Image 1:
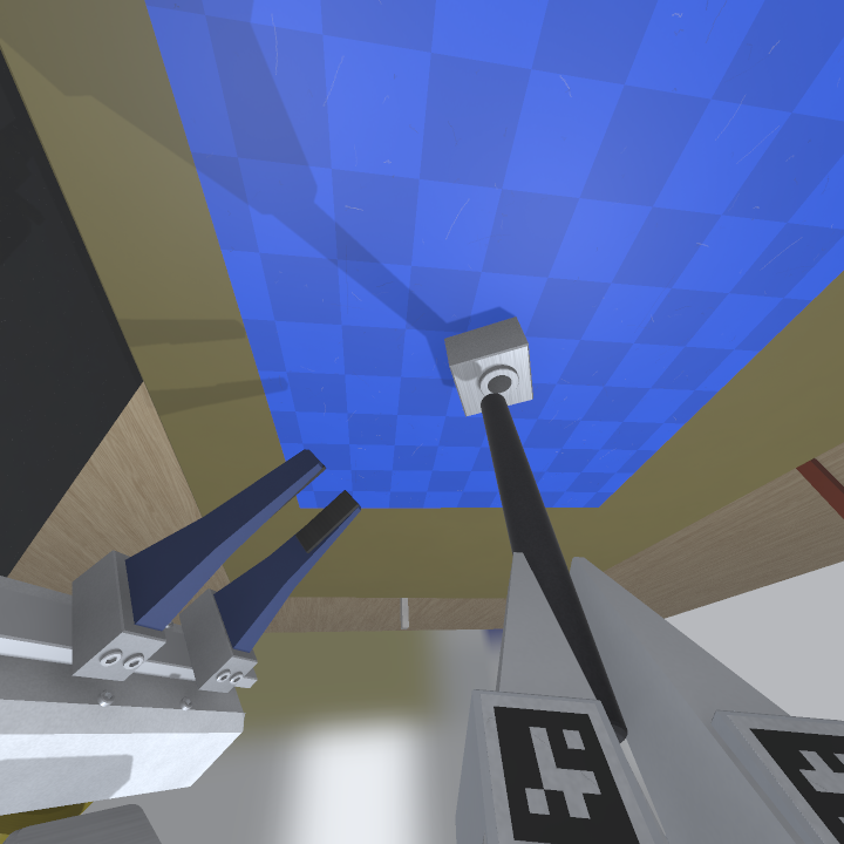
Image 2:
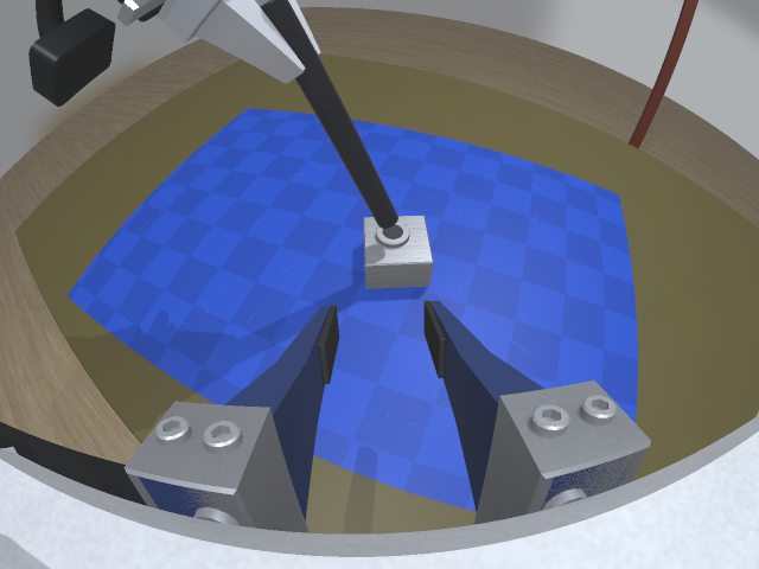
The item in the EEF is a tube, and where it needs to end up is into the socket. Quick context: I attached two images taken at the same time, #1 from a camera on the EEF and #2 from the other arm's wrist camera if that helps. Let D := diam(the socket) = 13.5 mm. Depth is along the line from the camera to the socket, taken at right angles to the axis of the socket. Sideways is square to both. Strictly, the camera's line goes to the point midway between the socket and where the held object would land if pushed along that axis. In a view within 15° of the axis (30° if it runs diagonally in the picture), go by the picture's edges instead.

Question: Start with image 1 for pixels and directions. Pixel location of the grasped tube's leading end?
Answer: [493, 404]
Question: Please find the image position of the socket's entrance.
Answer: [499, 384]
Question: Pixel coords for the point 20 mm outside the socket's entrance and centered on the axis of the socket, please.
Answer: [507, 410]
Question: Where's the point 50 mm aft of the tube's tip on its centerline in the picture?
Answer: [509, 460]
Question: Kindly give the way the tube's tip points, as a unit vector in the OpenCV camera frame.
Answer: [0.06, -0.50, 0.86]
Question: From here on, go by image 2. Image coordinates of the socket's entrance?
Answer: [392, 231]
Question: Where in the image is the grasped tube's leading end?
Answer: [387, 220]
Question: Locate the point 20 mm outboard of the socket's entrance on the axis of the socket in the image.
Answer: [393, 208]
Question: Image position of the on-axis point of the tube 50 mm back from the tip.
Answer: [354, 156]
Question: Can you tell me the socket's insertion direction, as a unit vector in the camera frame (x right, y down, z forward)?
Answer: [0.00, 0.56, 0.83]
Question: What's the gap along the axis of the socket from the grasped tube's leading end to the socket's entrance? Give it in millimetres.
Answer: 17 mm
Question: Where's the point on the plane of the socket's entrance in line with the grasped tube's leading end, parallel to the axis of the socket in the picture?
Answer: [387, 239]
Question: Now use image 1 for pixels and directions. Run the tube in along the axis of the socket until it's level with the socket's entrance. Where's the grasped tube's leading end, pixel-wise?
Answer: [487, 382]
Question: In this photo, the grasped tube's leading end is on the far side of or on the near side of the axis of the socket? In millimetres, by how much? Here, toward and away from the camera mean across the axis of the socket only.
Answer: near side, 4 mm
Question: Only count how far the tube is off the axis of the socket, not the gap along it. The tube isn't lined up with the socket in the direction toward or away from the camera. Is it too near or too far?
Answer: Too near
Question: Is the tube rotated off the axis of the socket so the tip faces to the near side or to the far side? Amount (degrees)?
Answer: far side, 20°
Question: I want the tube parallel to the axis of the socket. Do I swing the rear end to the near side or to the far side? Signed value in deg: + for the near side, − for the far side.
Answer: -20
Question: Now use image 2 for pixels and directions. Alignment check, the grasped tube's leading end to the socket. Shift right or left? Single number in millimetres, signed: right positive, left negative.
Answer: +3
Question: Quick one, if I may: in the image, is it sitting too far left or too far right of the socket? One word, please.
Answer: left
